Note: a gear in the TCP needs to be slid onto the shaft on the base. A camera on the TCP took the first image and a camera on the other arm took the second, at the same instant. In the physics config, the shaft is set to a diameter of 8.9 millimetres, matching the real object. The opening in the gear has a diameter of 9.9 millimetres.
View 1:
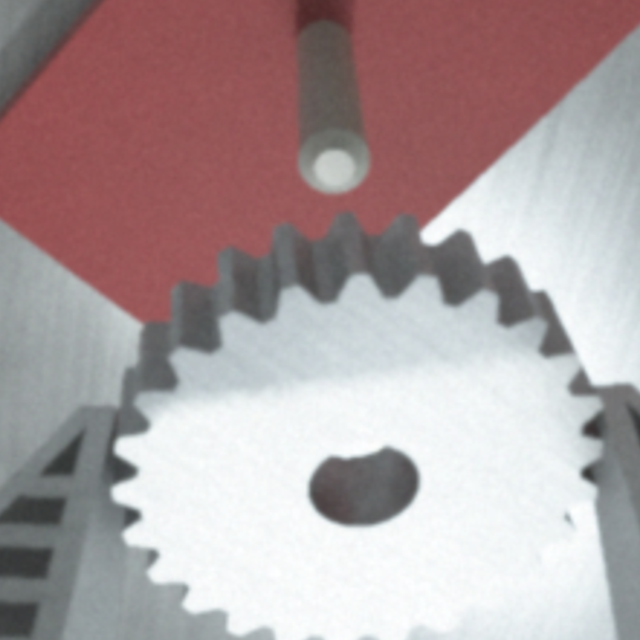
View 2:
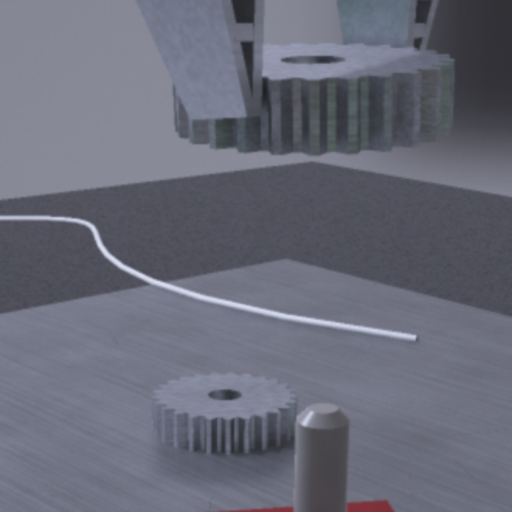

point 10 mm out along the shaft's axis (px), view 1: [337, 205]
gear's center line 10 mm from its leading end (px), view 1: [364, 485]
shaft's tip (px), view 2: [323, 408]
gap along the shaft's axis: 44.9 mm
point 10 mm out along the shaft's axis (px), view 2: [325, 349]
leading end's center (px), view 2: [313, 128]
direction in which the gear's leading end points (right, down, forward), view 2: [0.01, 0.92, 0.39]
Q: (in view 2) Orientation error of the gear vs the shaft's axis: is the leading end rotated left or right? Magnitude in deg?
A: right, 2°
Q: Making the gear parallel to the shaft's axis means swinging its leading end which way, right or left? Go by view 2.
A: left
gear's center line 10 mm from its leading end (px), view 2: [313, 61]
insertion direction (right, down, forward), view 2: [-0.03, 0.94, 0.34]
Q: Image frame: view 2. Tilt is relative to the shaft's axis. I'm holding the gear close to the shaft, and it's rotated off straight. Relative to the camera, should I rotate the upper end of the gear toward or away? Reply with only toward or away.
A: away
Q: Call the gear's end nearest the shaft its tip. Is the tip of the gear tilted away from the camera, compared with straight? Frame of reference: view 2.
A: Yes
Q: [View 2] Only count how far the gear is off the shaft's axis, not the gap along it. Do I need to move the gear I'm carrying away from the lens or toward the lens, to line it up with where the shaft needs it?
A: I need to move it toward the lens.
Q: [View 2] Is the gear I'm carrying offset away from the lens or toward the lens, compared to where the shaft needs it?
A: It's offset away from the lens.
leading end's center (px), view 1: [351, 414]
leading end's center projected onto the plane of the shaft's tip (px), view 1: [334, 192]
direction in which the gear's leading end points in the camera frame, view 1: [-0.06, -0.41, 0.91]
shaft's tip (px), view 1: [334, 168]
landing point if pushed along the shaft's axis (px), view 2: [306, 403]
